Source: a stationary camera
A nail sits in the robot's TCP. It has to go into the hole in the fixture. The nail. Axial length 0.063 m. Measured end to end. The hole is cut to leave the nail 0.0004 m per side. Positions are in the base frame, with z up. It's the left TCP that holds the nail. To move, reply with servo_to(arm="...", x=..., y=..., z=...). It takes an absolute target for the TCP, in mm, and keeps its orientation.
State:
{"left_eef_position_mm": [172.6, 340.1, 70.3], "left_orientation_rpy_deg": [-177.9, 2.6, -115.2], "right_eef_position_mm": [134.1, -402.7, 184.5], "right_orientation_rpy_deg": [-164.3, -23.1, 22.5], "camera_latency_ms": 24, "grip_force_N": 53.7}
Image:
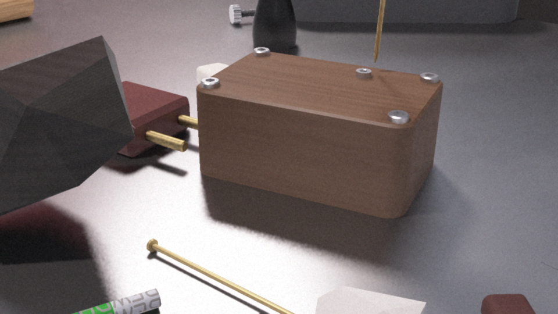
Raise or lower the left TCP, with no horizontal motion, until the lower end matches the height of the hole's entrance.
servo_to(arm="left", x=172.6, y=340.1, z=69.0)
